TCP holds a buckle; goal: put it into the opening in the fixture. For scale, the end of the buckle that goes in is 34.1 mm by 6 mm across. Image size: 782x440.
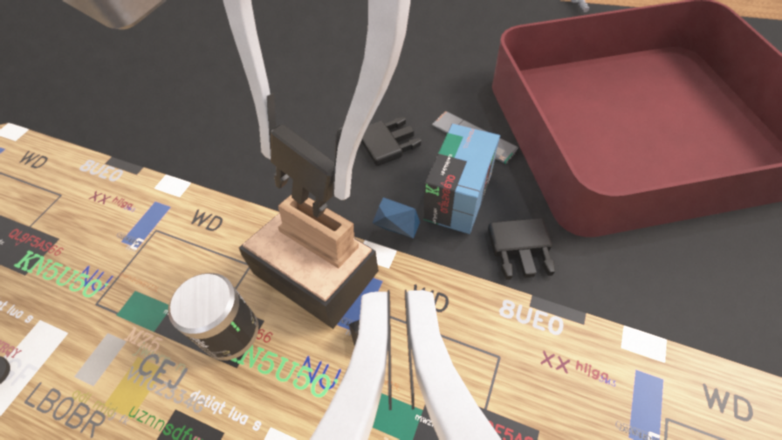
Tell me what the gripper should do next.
Swing the buckle's back end 9° to the left and 9° away from the viewer, pivoting on its leading end. Move the buckle 7 mm to the right and 1 mm away from the viewer. Then guide it straight in.

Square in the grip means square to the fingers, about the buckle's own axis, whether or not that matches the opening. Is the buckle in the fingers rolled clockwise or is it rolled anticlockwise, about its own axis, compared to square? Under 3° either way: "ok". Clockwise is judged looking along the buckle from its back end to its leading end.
ok

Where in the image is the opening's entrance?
(315, 214)

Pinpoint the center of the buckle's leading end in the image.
(299, 198)

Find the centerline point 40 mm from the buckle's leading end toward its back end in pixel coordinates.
(305, 149)

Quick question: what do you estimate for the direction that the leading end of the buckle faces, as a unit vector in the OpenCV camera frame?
[-0.23, 0.55, 0.80]

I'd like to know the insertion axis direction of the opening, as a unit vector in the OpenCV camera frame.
[-0.04, 0.65, 0.76]

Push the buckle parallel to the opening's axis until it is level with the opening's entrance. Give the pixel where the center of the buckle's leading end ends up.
(302, 216)

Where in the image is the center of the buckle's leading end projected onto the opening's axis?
(312, 196)

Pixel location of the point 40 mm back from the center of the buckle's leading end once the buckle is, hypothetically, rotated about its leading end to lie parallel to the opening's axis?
(290, 141)

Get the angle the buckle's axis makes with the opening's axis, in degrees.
13°
